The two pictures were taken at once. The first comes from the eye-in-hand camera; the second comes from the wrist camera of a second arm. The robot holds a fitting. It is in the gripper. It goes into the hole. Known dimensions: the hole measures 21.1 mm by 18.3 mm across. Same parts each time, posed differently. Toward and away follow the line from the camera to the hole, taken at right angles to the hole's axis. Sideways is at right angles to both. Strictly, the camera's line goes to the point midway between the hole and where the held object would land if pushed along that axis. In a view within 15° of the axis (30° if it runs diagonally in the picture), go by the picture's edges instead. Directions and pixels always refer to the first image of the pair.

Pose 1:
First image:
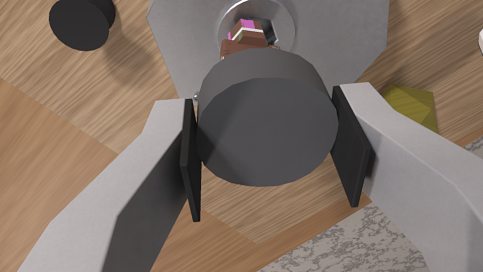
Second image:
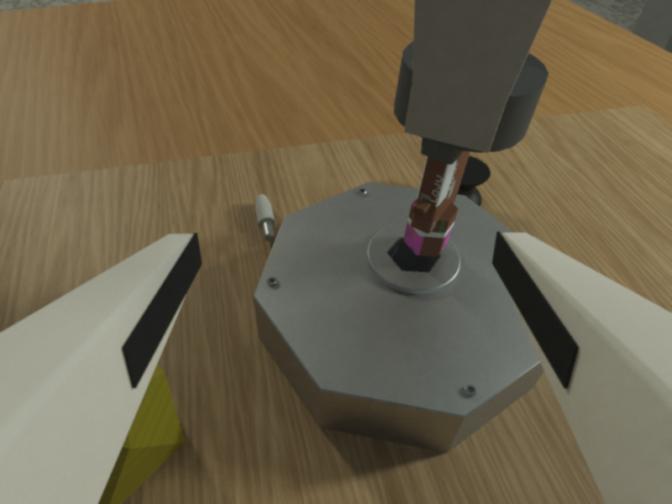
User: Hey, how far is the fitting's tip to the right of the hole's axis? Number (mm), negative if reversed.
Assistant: -3.9
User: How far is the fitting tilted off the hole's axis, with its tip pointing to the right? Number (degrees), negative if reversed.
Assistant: 2
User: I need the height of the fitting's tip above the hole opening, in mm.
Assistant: 3.3 mm

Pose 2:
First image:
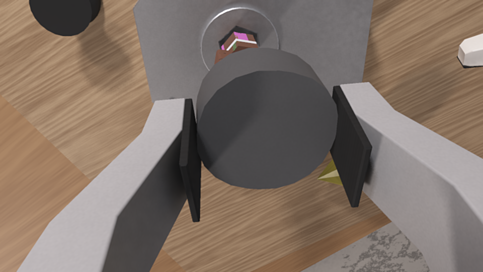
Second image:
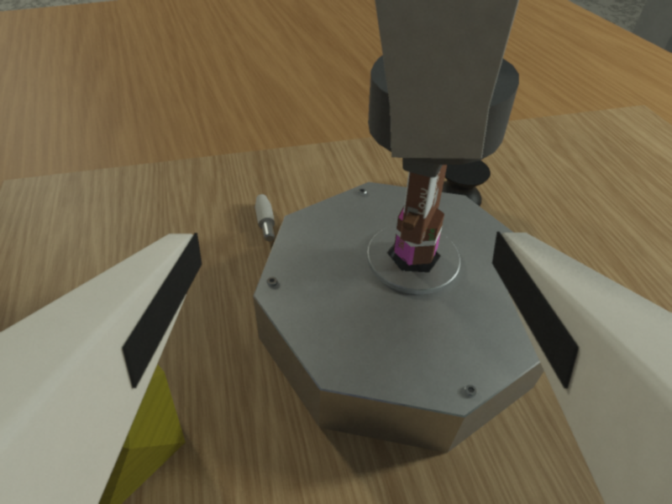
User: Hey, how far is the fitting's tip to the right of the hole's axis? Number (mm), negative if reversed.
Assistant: -0.3
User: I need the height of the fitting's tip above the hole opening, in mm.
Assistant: 1.7 mm

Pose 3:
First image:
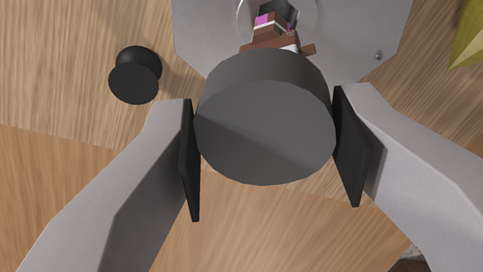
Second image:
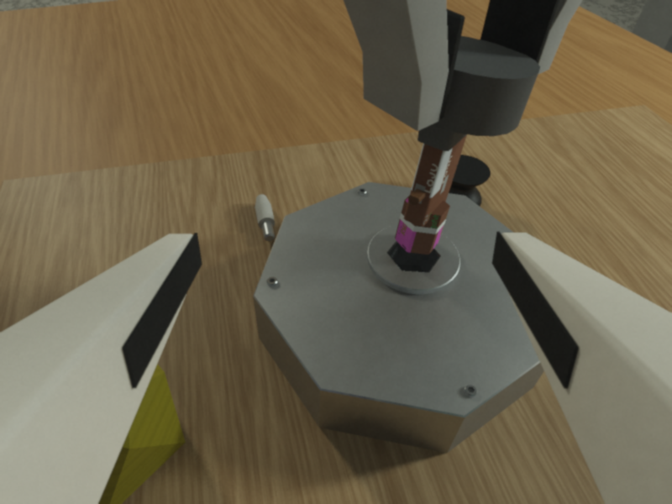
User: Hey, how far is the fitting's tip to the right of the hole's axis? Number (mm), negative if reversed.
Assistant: -4.0
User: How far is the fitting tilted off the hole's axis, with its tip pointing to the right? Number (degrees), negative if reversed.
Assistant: 10
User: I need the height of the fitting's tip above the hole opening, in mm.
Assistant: 2.9 mm

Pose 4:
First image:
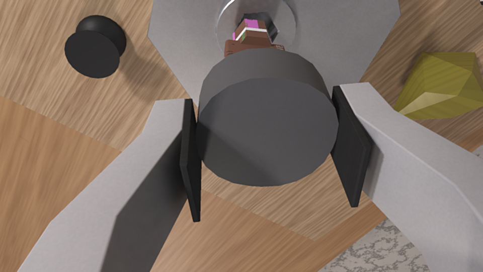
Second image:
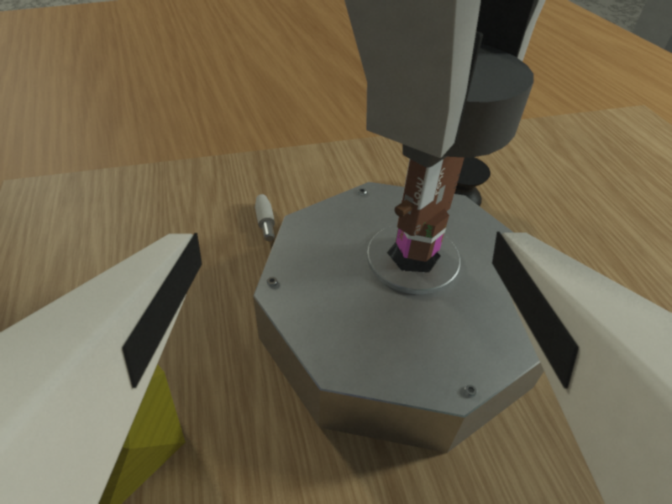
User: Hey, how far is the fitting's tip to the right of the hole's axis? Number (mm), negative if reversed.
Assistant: -2.2
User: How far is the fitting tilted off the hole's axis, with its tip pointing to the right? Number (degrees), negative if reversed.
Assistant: 2
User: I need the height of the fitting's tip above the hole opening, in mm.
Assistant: 2.3 mm

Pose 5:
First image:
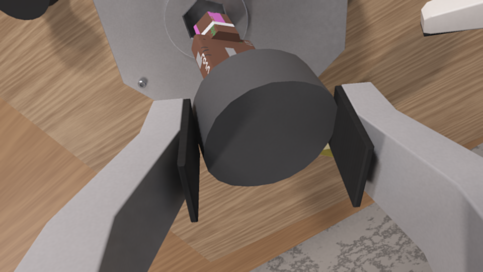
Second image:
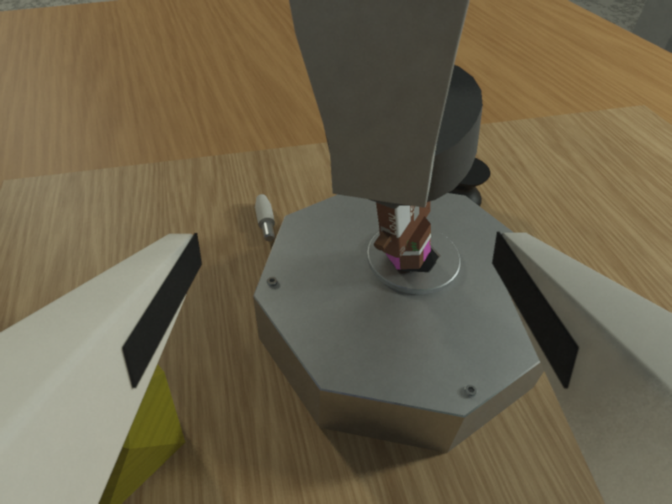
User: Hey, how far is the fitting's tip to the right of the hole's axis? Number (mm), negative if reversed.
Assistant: 2.7
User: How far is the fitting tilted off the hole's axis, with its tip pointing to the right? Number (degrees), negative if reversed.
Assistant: -13
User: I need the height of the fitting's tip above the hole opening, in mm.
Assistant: 2.3 mm

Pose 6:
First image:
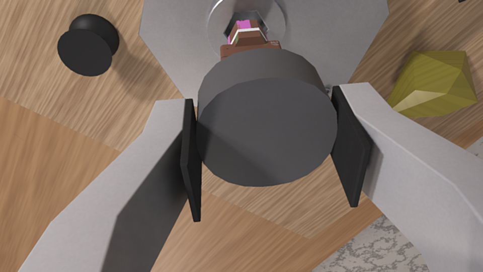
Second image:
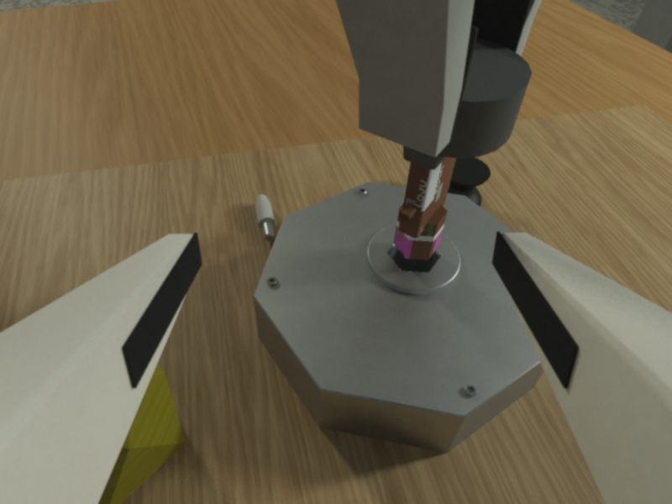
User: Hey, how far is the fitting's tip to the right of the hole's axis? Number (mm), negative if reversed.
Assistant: 0.0
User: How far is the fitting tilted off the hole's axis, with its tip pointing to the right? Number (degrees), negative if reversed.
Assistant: 0
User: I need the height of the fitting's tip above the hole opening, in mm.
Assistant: 4.9 mm
